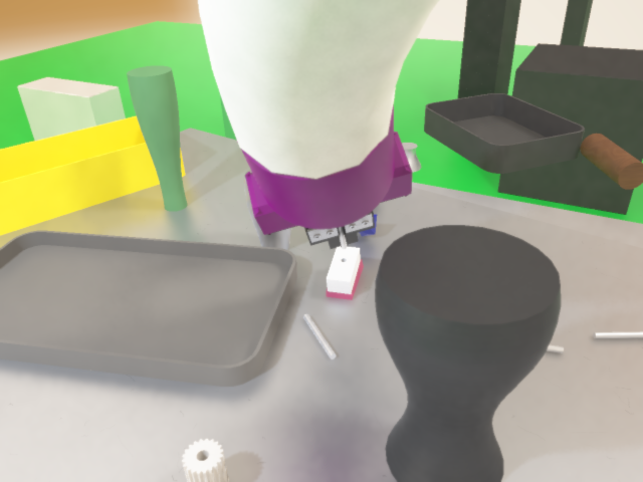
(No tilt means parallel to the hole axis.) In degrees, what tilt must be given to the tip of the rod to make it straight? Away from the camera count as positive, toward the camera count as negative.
-24°
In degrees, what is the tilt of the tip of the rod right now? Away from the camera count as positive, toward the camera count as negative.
+24°
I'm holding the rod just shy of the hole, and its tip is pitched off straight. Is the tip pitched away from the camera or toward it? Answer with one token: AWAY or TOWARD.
AWAY
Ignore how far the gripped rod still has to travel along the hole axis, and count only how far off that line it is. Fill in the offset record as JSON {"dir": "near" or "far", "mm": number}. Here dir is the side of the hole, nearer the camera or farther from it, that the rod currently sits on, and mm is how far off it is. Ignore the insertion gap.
{"dir": "near", "mm": 5}
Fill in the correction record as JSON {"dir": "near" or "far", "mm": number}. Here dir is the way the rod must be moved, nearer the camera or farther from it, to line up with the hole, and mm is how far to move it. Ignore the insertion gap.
{"dir": "far", "mm": 5}
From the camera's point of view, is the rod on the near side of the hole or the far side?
The near side.
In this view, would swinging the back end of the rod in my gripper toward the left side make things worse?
Yes
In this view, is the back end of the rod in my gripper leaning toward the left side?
Yes
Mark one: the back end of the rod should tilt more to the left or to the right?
right
